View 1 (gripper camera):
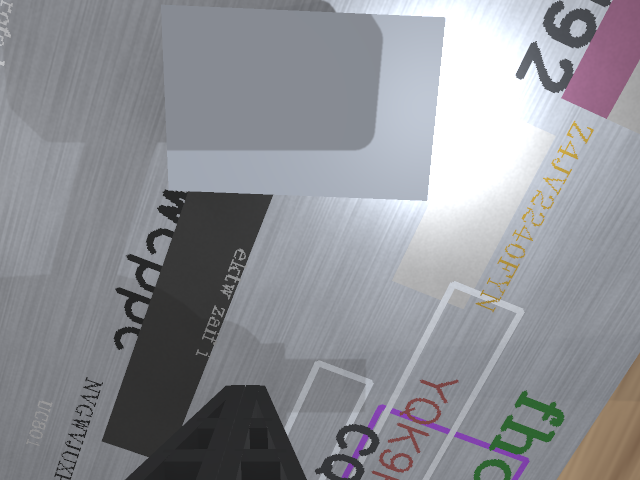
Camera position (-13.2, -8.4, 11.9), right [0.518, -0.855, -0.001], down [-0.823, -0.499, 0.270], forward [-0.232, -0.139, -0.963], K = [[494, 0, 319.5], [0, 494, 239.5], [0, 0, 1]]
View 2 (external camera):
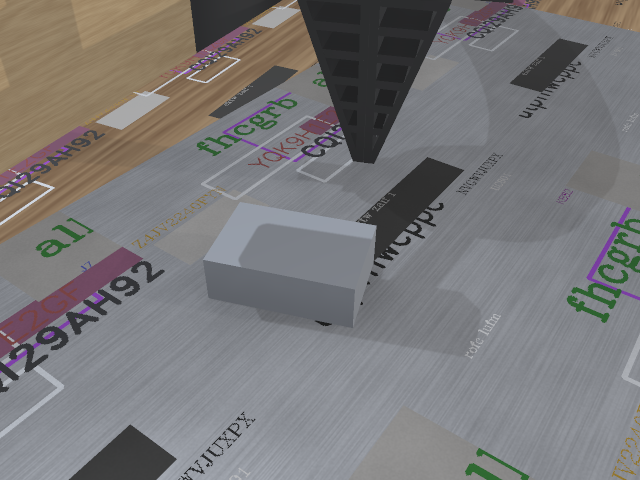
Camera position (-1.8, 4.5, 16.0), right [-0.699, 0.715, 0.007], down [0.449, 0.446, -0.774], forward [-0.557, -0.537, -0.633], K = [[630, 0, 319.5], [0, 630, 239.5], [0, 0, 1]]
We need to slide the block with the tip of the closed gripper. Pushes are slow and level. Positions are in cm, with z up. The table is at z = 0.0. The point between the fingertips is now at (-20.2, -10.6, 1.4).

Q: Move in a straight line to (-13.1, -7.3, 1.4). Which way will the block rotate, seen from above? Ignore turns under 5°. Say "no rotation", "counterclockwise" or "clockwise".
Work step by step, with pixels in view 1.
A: The push goes from (246, 405) to (272, 69).
In view 1, it goes mostly up.
The center of mass is at (302, 107).
The push's line passes left of the center of mass.
Pushing up, left of the center of mass, turns it clockwise.
Answer: clockwise
